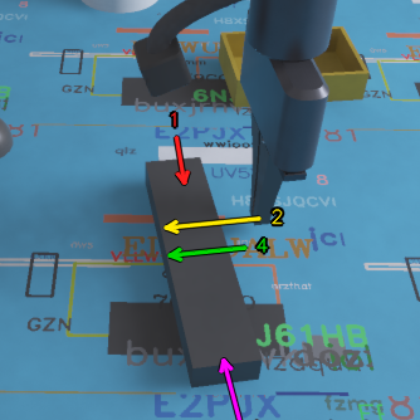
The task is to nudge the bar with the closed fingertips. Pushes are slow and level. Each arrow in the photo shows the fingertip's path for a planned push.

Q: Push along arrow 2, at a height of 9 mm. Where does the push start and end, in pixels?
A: From (259, 218) to (166, 227)

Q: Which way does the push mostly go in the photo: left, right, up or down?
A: left

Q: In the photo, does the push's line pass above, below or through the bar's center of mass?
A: Above it

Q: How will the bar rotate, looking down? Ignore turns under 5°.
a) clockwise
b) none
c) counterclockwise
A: c
